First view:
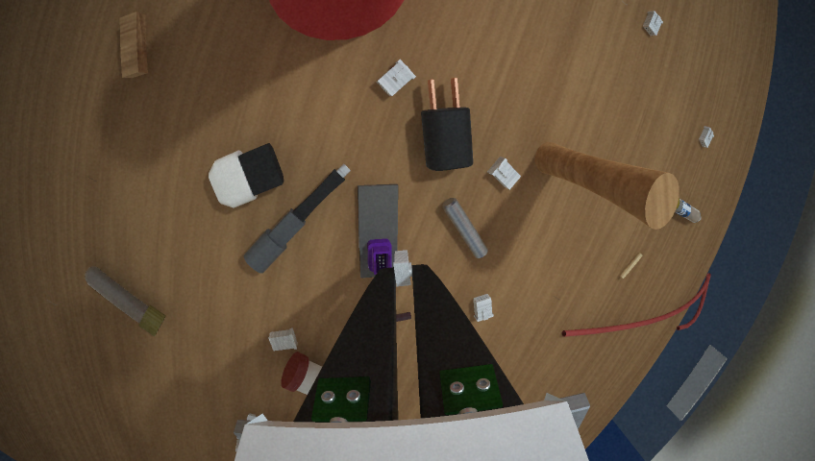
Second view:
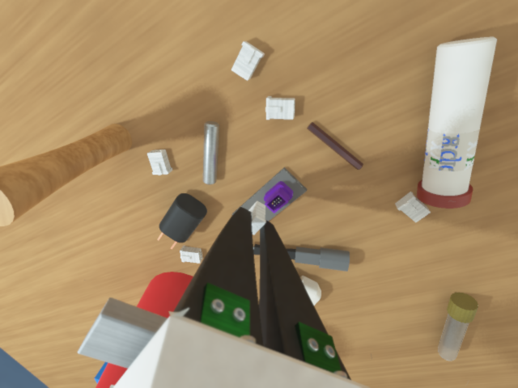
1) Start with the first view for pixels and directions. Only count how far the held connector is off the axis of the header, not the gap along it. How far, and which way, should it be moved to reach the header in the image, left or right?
11 mm left
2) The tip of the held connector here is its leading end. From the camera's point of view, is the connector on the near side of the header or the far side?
The near side.
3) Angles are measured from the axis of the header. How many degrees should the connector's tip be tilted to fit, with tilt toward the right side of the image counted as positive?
-10.8°
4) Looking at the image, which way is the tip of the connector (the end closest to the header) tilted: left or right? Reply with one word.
right
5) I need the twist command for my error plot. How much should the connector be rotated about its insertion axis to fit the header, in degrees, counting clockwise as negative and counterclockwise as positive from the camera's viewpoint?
-7.5°
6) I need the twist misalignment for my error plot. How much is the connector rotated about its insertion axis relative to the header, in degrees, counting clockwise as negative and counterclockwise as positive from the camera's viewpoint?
7.5°
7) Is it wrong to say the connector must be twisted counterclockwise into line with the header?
Yes
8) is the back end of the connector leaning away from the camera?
no
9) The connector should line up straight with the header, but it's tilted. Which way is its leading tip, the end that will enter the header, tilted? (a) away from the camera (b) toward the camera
a
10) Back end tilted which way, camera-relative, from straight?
Toward the camera.
